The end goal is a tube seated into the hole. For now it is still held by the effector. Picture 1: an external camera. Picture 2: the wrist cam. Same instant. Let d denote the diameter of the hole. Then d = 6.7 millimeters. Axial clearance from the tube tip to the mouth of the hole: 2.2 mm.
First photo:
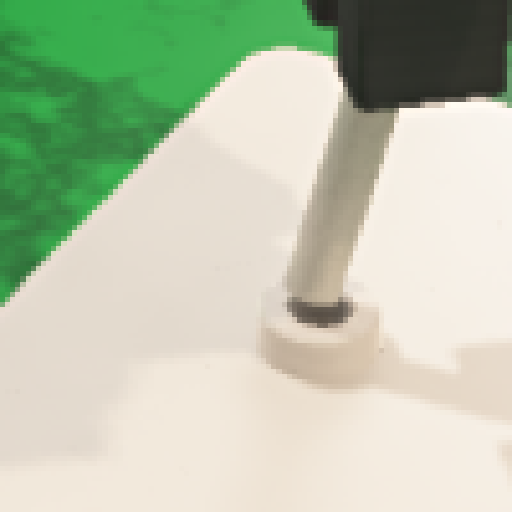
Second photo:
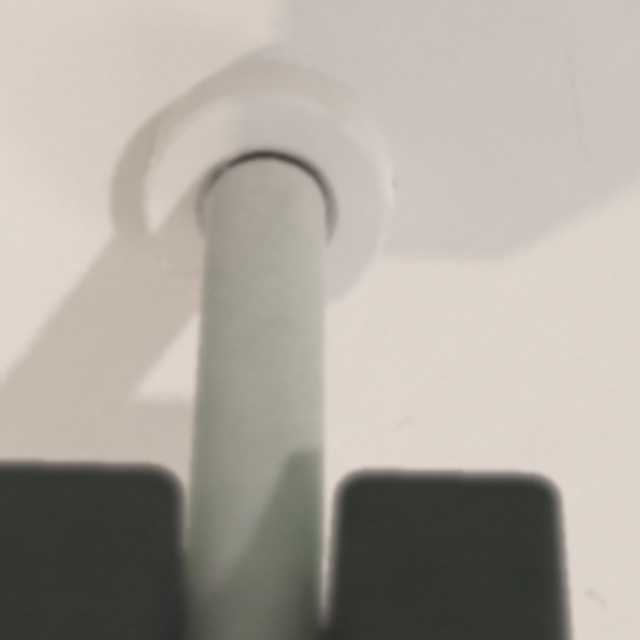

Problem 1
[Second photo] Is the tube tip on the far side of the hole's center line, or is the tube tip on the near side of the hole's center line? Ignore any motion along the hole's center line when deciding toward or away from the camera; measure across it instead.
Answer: Near side

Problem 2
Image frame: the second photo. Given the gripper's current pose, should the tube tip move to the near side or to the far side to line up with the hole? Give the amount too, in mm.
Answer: Far side, 1 mm

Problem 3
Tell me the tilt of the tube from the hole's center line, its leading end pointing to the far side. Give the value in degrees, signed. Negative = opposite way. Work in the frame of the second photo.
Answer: -13

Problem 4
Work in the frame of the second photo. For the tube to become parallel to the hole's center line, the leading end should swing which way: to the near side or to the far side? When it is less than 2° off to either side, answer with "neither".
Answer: Far side

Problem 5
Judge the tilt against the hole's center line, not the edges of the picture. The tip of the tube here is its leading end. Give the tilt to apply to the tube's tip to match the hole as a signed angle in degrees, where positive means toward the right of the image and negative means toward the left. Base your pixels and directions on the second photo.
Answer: +4°

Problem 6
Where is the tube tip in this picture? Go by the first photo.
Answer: (311, 289)

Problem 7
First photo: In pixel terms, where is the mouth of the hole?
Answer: (320, 306)

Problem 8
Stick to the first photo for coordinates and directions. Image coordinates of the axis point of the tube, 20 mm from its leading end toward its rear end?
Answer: (362, 126)

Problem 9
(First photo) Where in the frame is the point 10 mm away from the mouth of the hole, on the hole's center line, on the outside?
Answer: (325, 228)

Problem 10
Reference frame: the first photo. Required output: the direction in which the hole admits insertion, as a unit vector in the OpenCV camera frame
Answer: [0.03, 0.77, 0.63]

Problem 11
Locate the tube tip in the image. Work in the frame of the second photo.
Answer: (266, 208)

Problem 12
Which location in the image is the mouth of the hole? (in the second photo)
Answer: (266, 211)

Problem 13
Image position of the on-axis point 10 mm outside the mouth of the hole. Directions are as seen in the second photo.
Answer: (254, 287)

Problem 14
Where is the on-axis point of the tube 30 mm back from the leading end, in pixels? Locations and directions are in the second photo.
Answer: (252, 601)

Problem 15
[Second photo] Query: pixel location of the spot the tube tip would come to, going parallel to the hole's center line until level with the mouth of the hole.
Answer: (268, 193)

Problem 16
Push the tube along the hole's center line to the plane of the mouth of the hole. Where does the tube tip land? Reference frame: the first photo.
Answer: (310, 306)

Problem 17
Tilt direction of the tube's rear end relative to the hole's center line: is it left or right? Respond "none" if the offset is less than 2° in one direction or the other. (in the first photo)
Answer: Right

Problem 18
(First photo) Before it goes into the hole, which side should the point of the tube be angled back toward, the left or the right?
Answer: It should be angled back toward the right.
